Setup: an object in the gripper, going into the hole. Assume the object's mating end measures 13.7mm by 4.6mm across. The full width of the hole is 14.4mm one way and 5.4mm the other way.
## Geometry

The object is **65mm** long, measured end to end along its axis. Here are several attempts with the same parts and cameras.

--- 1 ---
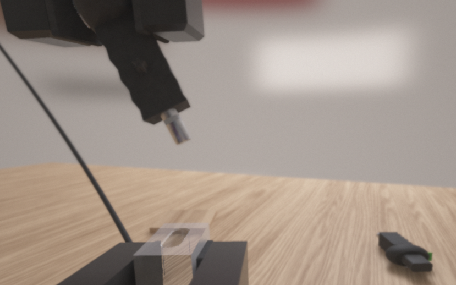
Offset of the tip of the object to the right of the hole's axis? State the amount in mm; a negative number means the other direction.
5

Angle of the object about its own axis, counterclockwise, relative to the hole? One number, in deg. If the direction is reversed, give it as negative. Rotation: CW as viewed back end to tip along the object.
12
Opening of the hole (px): (176, 236)

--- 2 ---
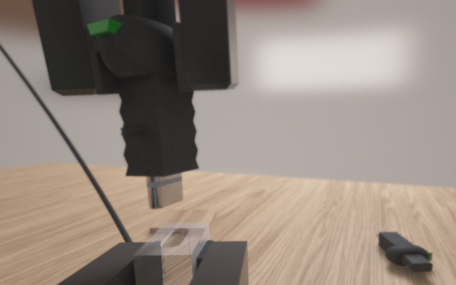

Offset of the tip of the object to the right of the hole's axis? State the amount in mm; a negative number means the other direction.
-2

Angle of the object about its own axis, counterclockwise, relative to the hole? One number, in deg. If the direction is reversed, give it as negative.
-20

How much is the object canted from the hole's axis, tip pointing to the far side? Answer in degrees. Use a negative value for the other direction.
-3
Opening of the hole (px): (176, 236)

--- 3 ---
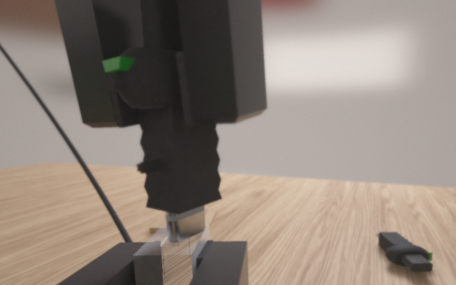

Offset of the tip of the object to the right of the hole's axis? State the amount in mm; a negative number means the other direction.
4

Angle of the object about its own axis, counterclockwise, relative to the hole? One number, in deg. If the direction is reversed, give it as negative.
-32

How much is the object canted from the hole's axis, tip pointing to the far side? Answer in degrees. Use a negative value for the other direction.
0
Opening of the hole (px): (176, 236)

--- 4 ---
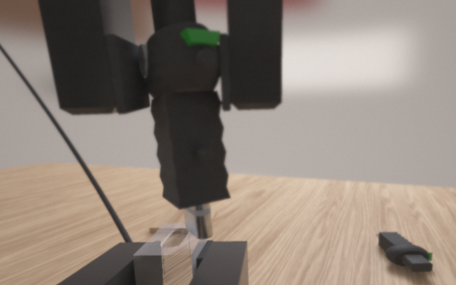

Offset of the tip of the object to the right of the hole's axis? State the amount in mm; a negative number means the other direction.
7

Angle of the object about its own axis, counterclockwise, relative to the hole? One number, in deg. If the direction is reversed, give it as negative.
33

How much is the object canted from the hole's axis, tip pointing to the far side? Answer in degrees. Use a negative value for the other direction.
-1
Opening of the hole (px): (176, 236)

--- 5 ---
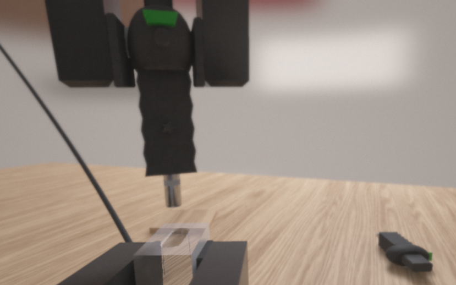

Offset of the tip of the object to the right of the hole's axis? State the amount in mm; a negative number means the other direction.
0

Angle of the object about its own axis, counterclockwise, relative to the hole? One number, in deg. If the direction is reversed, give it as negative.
20

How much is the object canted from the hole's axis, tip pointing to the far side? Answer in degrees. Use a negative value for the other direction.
0
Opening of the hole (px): (176, 236)

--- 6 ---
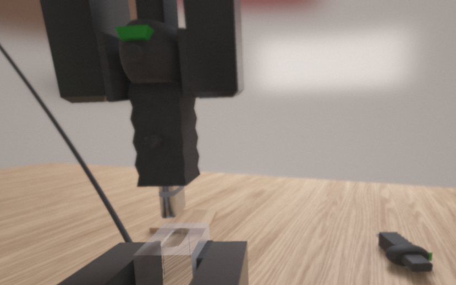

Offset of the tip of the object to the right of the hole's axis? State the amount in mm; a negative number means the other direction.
0

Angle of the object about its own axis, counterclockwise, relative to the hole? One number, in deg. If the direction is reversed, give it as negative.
0

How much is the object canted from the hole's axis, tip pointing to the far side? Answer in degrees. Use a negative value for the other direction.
0
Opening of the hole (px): (176, 236)

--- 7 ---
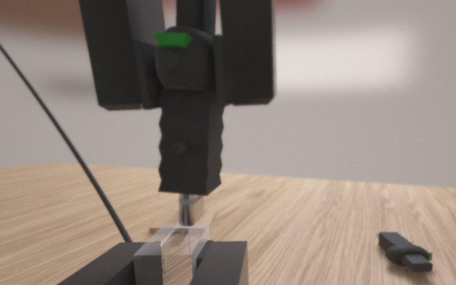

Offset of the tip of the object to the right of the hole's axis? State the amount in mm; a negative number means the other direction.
5

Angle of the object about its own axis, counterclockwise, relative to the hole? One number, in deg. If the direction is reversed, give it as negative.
-4
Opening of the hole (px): (176, 236)

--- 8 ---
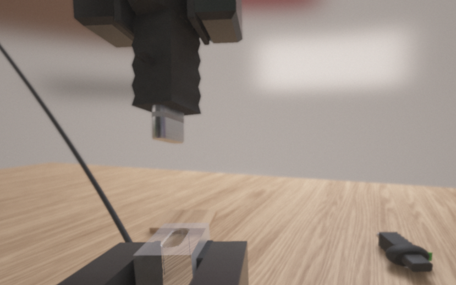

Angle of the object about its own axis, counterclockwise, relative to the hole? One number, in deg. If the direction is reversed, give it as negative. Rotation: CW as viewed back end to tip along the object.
-16

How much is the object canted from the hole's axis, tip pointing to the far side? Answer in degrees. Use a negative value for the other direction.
-11
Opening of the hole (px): (176, 236)
